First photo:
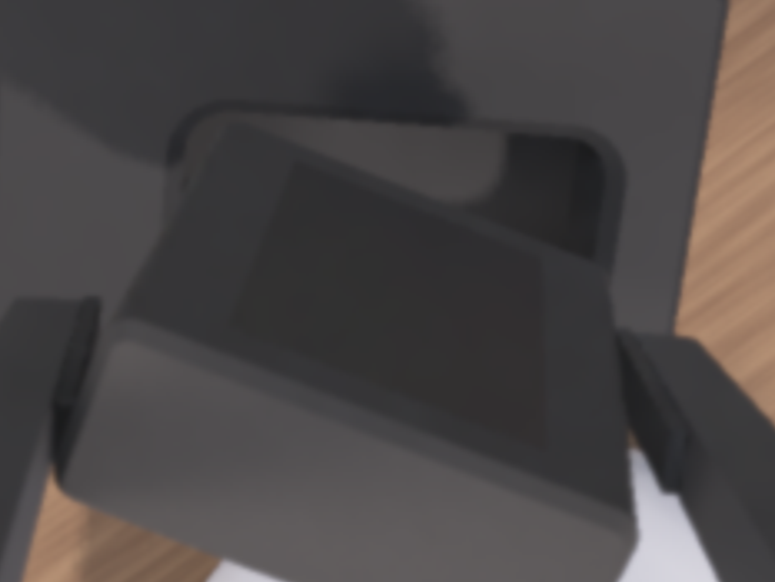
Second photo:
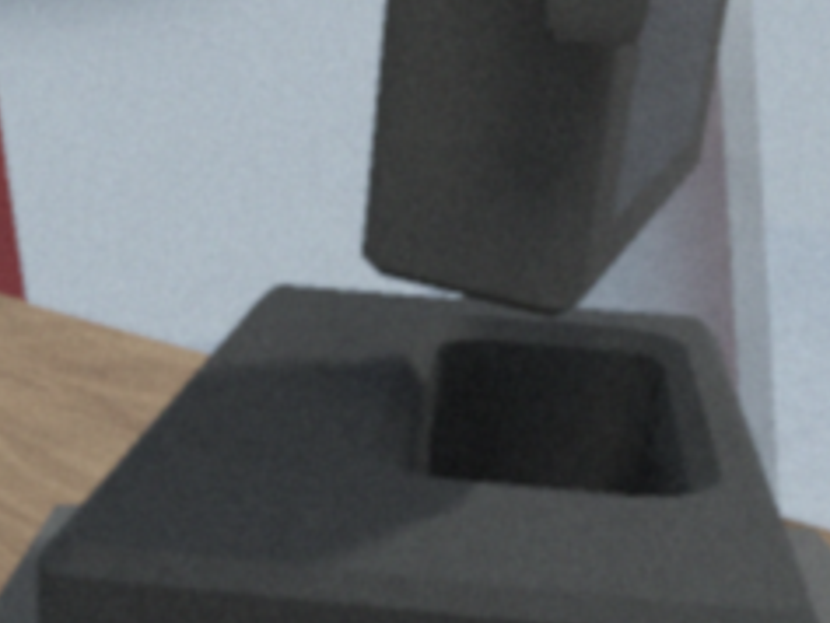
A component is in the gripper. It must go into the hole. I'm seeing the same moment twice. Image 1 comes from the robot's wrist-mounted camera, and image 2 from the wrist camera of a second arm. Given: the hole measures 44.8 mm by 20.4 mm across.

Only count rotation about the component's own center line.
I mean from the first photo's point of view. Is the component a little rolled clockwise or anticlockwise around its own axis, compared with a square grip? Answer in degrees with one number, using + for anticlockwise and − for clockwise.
-16

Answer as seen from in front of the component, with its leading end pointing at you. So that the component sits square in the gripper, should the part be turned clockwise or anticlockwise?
Clockwise
